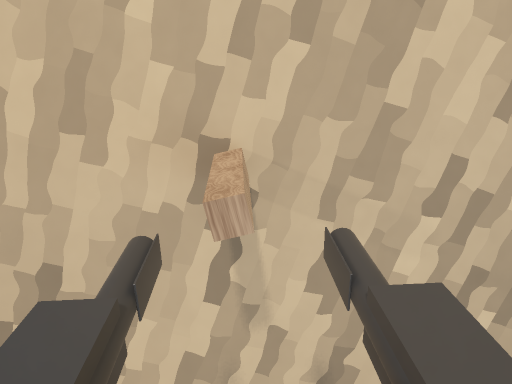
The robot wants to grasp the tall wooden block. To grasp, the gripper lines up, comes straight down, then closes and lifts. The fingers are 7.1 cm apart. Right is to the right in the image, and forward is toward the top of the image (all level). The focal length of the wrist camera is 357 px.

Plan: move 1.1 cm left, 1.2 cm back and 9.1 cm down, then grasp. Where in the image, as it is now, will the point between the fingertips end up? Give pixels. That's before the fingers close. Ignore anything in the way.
(224, 197)

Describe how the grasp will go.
It's held firmly, and lifts cleanly.

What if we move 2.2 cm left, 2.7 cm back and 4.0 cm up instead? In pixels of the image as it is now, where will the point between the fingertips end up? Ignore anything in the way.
(184, 370)

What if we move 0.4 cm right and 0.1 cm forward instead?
(252, 243)

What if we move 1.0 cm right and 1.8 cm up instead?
(269, 267)

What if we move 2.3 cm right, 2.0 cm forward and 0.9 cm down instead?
(293, 193)

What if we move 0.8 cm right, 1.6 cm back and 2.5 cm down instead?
(257, 249)

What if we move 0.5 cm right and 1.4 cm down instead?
(254, 231)

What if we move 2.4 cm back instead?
(242, 291)

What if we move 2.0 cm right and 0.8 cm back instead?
(287, 260)
